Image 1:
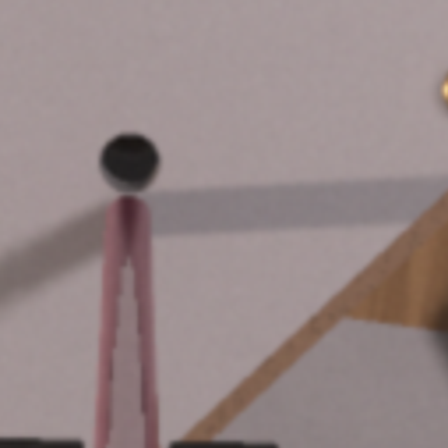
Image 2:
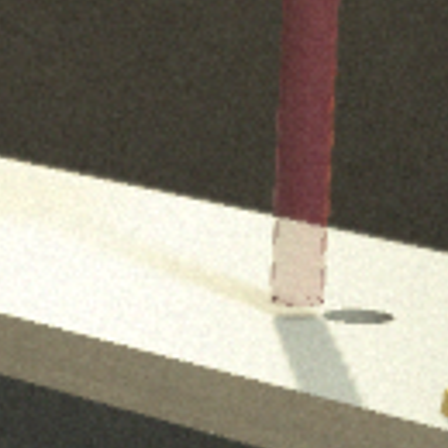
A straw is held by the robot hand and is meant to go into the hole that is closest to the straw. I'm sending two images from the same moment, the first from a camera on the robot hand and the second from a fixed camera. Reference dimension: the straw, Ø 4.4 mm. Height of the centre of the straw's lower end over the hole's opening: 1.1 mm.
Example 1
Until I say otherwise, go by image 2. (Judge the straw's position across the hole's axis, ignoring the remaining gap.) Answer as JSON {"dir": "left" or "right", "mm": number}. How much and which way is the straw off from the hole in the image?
{"dir": "left", "mm": 5}
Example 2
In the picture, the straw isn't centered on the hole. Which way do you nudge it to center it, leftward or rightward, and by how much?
Rightward, 5 mm
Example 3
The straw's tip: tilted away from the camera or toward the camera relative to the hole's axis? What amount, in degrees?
0.0 degrees
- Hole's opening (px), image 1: x=129, y=163
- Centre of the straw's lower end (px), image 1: x=128, y=217
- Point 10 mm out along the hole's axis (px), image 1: x=129, y=186
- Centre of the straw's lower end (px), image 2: x=296, y=301
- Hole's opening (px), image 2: x=358, y=316
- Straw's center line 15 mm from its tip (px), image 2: x=305, y=115
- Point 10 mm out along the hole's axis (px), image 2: x=364, y=193
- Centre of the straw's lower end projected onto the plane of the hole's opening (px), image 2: x=296, y=314
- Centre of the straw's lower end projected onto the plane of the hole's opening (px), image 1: x=128, y=215
